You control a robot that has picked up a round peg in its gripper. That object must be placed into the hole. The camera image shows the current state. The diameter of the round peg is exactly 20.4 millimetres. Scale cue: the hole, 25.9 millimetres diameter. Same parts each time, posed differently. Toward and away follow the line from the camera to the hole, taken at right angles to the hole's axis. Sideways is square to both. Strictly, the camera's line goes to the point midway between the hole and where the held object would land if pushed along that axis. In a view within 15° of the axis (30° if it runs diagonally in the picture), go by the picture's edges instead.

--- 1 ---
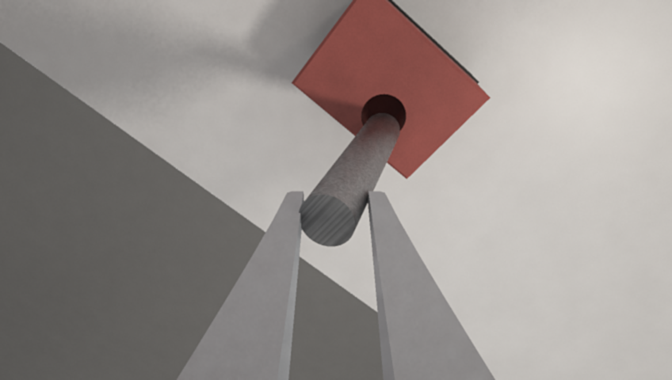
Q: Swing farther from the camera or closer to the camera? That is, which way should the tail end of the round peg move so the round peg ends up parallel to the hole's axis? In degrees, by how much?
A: Closer, 1 deg
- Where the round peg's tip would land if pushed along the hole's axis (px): (382, 129)

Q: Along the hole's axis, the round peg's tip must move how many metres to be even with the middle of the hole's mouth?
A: Can't tell exactly from nearly end-on: probably 0.000 to 0.014 m. A side view would settle it.

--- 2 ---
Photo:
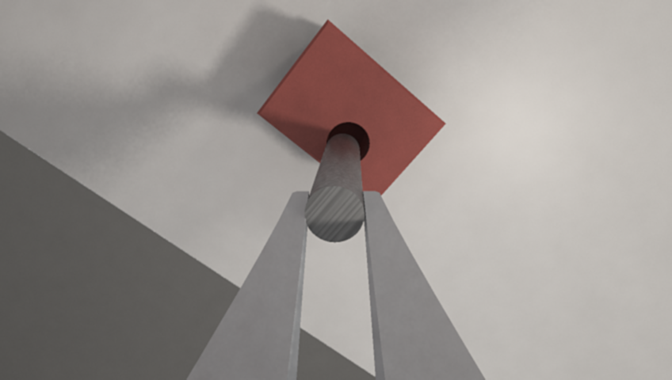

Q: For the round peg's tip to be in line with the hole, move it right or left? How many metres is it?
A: Right, 0.003 m

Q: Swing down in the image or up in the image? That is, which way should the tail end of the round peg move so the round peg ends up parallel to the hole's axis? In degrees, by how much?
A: 0 deg
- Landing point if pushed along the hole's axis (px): (342, 150)

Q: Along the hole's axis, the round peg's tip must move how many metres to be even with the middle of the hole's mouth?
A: Can't tell exactly from nearly end-on: probably 0.000 to 0.012 m. A side view would settle it.

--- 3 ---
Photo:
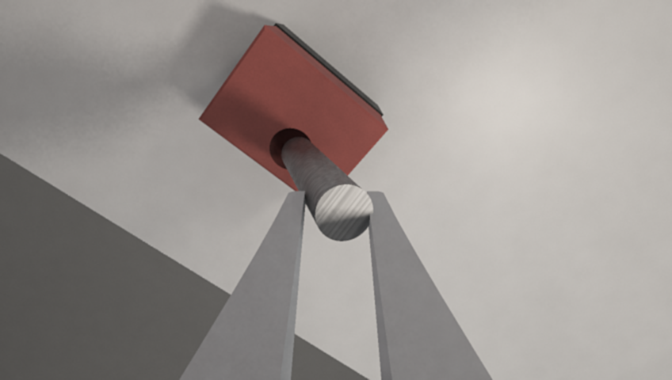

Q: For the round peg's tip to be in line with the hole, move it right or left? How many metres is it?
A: Left, 0.005 m

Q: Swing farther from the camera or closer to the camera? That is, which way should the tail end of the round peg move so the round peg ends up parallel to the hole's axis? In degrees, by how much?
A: Farther, 9 deg
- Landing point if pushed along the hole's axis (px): (299, 153)
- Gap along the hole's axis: 0.003 m

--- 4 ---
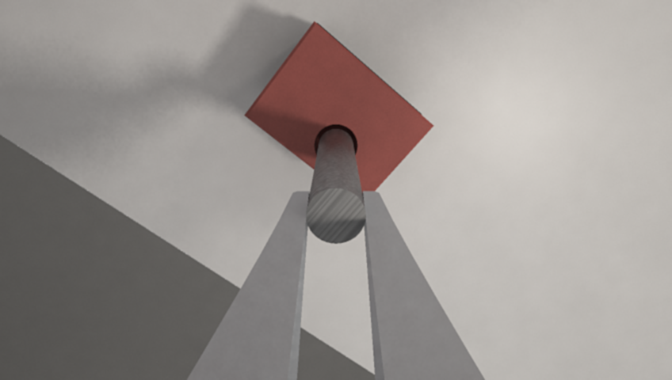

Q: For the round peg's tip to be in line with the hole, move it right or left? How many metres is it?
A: 0.000 m

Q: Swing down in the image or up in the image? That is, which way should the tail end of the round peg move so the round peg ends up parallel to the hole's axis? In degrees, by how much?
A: 0 deg
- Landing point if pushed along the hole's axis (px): (335, 145)

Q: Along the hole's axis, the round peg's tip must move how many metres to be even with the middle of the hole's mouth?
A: Can't tell exactly from nearly end-on: probably 0.000 to 0.012 m. A side view would settle it.

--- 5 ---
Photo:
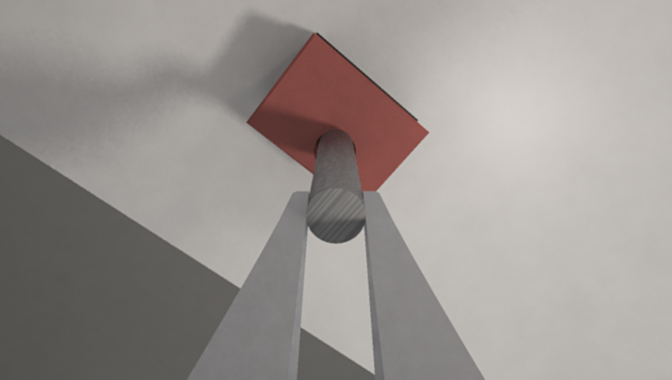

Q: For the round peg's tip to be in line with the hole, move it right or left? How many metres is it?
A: Left, 0.001 m

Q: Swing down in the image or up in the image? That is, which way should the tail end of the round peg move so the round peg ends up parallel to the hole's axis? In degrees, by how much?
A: 0 deg
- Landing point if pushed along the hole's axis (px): (335, 143)

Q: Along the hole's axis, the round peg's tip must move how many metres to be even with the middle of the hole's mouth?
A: Can't tell exactly from nearly end-on: probably 0.000 to 0.019 m. A side view would settle it.
